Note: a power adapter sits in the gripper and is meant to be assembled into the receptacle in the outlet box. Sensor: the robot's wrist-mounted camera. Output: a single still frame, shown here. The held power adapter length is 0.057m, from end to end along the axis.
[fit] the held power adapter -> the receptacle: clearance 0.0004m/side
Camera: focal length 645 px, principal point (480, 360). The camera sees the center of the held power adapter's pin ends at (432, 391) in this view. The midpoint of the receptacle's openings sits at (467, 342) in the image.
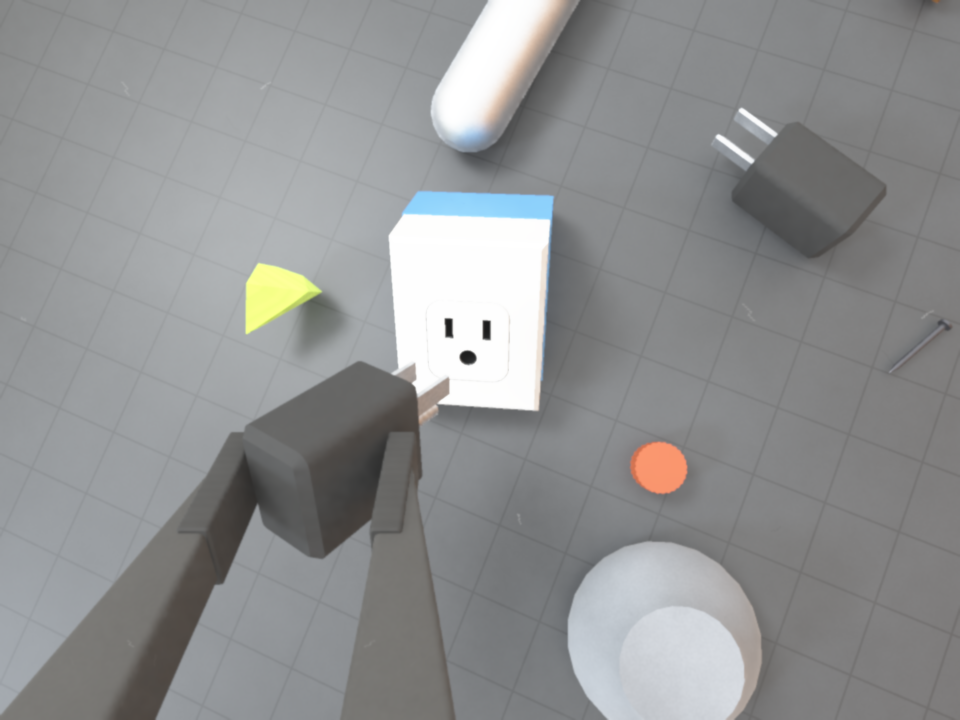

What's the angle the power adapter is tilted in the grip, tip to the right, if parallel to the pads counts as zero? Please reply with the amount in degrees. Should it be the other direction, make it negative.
37

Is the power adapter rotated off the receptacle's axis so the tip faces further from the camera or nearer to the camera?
Nearer

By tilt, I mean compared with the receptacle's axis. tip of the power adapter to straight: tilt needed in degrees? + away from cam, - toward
+10°

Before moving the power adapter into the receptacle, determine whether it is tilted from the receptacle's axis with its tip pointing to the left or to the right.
Right
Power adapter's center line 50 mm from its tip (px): (299, 483)
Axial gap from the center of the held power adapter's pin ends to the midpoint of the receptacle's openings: 31.8 mm
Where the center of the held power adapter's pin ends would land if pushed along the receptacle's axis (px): (449, 340)
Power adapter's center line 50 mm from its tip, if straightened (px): (392, 509)
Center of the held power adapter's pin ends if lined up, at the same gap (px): (453, 394)
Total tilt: 30°
